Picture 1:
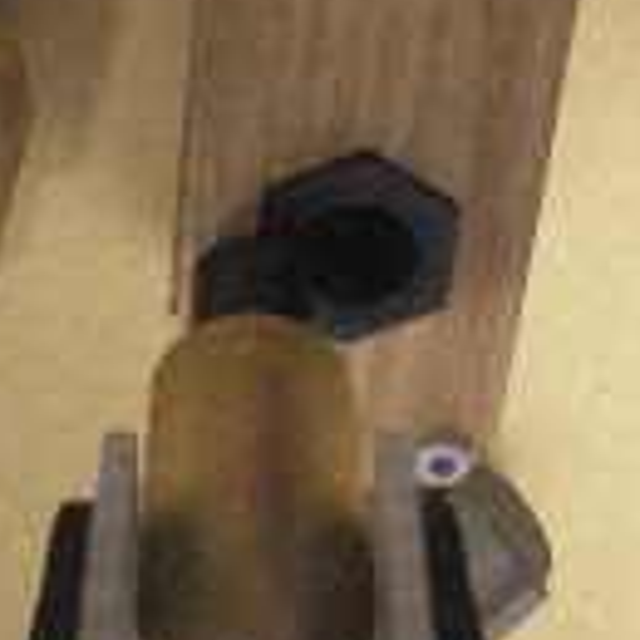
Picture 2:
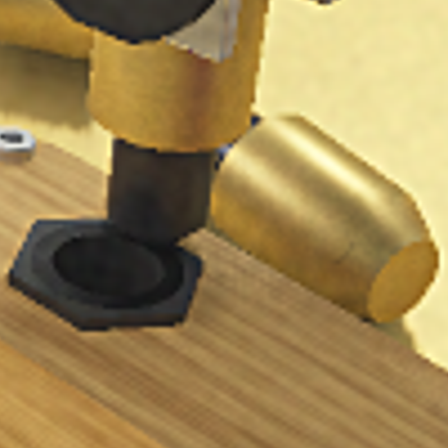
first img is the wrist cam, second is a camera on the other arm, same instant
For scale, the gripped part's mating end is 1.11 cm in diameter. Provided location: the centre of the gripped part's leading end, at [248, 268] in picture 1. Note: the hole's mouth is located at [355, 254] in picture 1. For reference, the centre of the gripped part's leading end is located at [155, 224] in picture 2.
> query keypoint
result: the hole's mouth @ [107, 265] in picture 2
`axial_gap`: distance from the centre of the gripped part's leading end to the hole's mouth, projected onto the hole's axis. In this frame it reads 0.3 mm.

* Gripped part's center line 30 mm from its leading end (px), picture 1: [256, 583]
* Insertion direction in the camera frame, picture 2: [-0.12, 0.80, 0.58]
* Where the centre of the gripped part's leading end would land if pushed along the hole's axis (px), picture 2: [154, 226]
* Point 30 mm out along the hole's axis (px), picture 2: [147, 4]

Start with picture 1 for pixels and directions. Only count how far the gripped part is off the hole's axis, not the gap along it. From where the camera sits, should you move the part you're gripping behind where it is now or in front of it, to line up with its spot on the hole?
In front

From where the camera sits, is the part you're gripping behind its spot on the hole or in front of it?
Behind

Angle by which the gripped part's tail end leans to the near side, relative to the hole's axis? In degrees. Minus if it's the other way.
-1

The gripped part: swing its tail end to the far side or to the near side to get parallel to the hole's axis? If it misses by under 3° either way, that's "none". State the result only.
none
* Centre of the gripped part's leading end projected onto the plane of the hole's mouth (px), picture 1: [248, 266]
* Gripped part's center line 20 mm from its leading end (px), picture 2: [176, 58]

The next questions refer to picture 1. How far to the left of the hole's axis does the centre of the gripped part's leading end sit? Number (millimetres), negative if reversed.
10

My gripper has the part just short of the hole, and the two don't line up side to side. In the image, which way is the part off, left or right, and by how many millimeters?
Left, 10 mm
